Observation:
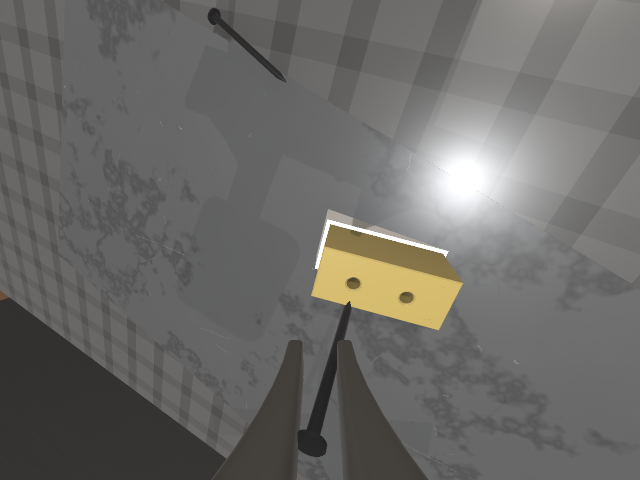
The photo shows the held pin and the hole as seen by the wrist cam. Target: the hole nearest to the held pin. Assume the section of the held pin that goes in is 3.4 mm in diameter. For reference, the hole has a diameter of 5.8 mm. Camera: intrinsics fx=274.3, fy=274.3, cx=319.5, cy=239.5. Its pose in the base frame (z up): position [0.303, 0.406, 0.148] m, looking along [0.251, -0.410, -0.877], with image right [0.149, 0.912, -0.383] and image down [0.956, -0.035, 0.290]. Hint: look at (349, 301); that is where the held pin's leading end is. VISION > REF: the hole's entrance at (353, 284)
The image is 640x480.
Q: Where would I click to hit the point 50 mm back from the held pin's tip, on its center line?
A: (314, 427)
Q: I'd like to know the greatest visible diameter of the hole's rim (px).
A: 14 px
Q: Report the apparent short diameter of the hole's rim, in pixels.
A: 12 px
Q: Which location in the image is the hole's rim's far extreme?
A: (353, 290)
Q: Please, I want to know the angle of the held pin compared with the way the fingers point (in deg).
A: 15 degrees
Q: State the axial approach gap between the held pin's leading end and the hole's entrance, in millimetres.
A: 10.6 mm
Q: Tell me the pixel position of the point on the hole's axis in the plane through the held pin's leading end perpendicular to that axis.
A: (353, 298)
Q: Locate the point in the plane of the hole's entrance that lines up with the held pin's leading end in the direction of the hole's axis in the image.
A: (350, 287)
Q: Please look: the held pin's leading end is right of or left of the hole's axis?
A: left
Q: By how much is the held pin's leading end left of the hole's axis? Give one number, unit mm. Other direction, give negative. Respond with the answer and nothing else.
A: +1.3
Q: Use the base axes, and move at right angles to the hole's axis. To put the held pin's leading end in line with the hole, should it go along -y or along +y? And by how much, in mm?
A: +y, 1.5 mm
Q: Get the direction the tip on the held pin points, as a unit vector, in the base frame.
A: [-0.12, -0.11, -0.99]
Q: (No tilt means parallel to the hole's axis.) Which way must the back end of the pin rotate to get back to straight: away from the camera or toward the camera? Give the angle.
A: Toward the camera, 2°
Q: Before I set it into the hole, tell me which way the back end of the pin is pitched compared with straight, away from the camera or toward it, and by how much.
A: Away from the camera by 2°
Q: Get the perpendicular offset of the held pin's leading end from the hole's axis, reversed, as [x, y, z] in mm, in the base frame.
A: [-1.3, 1.5, -0.3]
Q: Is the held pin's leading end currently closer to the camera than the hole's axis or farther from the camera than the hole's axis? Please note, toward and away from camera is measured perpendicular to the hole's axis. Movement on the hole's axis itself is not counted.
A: farther
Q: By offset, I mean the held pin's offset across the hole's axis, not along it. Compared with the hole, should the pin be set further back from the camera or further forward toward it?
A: Further forward
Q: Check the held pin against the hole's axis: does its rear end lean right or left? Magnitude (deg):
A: left, 8 degrees
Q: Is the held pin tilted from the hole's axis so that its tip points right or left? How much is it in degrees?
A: right, 8 degrees
